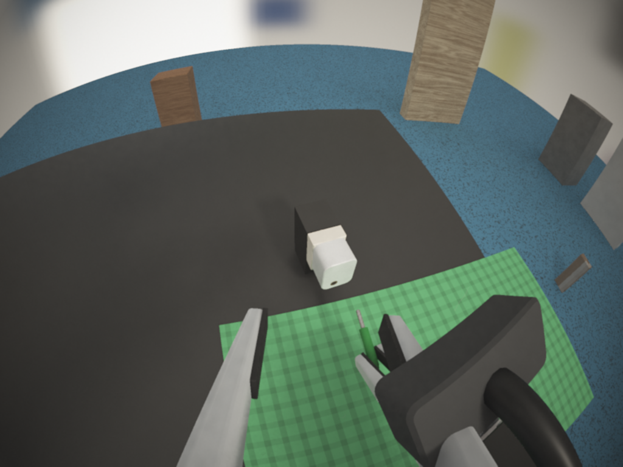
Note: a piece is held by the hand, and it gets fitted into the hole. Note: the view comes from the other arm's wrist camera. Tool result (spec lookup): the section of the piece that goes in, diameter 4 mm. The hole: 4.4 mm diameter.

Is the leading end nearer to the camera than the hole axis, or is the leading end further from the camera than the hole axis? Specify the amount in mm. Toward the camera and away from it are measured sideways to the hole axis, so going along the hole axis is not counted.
Unclear from this view: somewhere between 7.0 mm nearer and 3.0 mm further. A closer look or another angle would help.
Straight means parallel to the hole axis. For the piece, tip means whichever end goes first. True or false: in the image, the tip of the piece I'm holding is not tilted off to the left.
True
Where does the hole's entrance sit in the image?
(333, 283)
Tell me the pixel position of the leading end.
(357, 310)
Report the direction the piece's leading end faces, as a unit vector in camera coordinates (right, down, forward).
[-0.21, -0.79, 0.58]
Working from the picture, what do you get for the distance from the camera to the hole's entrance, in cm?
26.3 cm
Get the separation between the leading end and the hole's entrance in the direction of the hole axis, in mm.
35.4 mm
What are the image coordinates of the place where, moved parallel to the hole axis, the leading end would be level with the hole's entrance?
(341, 277)
